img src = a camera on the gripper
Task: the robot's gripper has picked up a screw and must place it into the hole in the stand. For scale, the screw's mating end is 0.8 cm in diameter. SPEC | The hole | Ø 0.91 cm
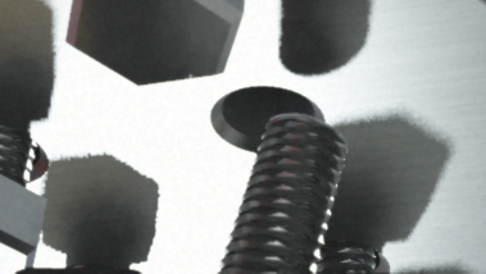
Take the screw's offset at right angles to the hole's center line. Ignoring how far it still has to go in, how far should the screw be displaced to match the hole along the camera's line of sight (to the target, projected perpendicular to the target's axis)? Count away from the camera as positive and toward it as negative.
+4 mm

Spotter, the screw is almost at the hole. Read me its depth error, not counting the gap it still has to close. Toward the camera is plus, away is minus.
+4 mm

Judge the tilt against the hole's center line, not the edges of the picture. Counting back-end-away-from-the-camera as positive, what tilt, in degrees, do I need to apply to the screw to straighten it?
-5 degrees

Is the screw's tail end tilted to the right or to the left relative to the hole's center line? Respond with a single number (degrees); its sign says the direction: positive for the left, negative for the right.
13

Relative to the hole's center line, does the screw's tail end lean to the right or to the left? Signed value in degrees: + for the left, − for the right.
13

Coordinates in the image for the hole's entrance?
[267, 121]

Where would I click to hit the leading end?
[307, 136]

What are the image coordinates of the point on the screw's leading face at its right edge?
[348, 147]

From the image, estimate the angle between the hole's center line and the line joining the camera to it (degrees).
54°

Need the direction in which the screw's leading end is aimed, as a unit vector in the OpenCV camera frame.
[0.32, -0.72, 0.62]

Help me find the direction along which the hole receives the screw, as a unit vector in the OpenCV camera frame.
[0.10, -0.68, 0.72]

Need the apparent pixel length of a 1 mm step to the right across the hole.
10.4

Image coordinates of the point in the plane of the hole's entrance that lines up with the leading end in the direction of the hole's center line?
[308, 100]

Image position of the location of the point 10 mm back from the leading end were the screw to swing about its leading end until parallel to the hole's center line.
[303, 233]

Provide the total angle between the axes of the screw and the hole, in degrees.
14°
